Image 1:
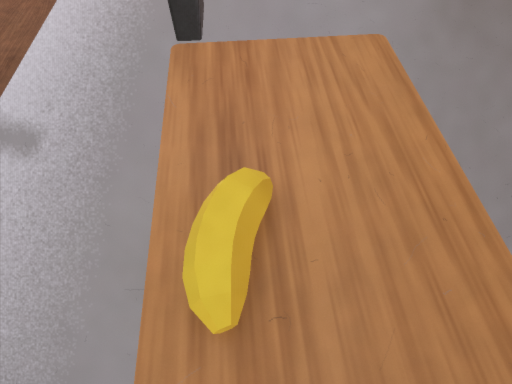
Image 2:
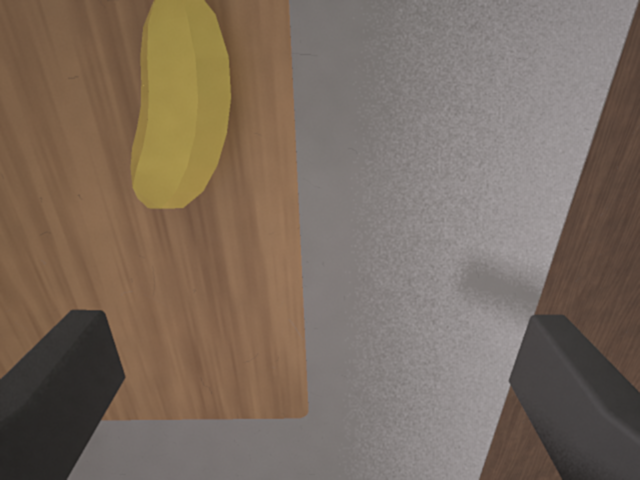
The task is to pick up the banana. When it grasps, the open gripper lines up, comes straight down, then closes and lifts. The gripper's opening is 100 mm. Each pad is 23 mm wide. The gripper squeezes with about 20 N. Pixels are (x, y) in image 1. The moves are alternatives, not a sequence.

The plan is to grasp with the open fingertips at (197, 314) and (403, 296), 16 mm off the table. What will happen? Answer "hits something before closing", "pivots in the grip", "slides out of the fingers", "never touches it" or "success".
hits something before closing

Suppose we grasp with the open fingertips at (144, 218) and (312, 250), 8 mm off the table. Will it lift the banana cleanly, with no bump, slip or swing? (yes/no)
yes

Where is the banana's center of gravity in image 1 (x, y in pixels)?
(228, 233)
